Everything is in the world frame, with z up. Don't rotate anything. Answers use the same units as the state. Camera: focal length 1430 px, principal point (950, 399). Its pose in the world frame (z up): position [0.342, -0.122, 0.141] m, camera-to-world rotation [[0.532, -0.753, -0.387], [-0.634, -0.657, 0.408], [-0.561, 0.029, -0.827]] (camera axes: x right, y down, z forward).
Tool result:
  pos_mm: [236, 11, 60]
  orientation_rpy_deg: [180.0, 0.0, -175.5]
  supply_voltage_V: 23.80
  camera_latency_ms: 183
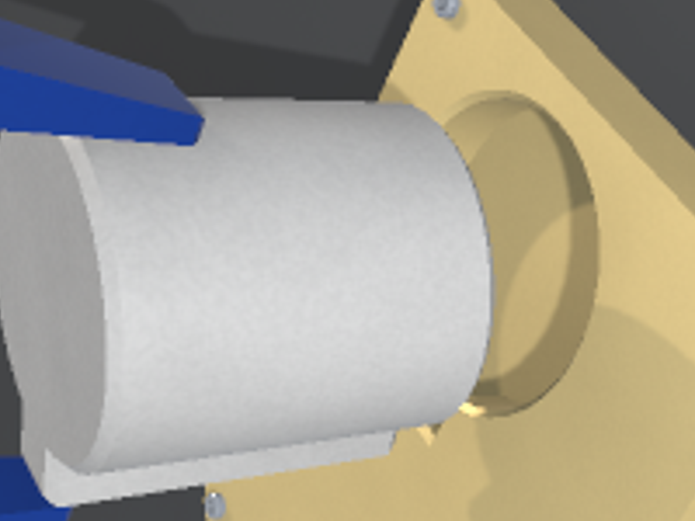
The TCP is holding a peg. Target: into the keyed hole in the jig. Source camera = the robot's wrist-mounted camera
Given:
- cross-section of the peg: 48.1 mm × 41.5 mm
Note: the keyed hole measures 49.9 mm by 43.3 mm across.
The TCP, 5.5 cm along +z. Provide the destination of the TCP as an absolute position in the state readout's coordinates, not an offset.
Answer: [236, 11, 115]

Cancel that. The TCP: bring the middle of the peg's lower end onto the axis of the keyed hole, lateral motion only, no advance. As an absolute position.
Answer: [236, 14, 60]
